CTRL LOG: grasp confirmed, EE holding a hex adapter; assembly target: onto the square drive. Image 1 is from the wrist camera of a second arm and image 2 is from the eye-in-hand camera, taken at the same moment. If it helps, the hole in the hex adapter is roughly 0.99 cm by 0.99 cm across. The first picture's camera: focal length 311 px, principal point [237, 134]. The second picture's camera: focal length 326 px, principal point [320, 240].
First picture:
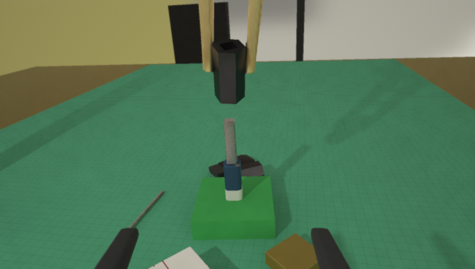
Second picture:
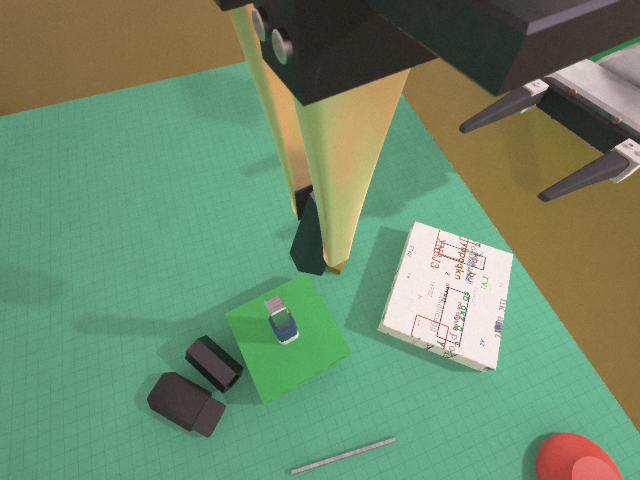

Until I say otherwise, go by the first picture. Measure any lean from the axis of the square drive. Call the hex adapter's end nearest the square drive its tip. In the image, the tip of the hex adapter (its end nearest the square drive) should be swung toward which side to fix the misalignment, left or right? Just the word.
right
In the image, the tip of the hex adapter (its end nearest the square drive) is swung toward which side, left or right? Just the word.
left
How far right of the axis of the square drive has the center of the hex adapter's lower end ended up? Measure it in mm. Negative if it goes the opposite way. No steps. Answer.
1.9
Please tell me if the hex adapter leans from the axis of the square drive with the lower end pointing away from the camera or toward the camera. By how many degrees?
20° away
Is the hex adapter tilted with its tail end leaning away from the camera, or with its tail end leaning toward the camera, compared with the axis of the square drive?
toward
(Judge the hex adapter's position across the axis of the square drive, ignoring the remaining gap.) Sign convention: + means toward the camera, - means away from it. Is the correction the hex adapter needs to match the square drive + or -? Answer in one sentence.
The correction is -.
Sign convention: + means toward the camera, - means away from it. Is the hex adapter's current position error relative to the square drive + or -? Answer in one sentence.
The error is +.
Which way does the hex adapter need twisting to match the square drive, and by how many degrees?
Clockwise, 26°
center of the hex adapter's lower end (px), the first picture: [229, 96]
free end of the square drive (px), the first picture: [229, 119]
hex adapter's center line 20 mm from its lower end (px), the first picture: [229, 73]
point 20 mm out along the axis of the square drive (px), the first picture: [227, 97]
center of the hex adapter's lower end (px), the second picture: [311, 257]
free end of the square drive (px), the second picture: [274, 304]
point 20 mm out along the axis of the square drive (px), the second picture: [270, 293]
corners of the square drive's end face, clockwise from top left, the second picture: [265, 301], [278, 295], [284, 307], [271, 314]
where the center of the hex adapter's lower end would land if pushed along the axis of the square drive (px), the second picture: [312, 277]
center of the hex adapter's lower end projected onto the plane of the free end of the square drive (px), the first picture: [232, 131]
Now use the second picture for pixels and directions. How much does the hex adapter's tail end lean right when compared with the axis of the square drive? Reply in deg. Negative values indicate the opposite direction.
18
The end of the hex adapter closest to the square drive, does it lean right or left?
It leans left.
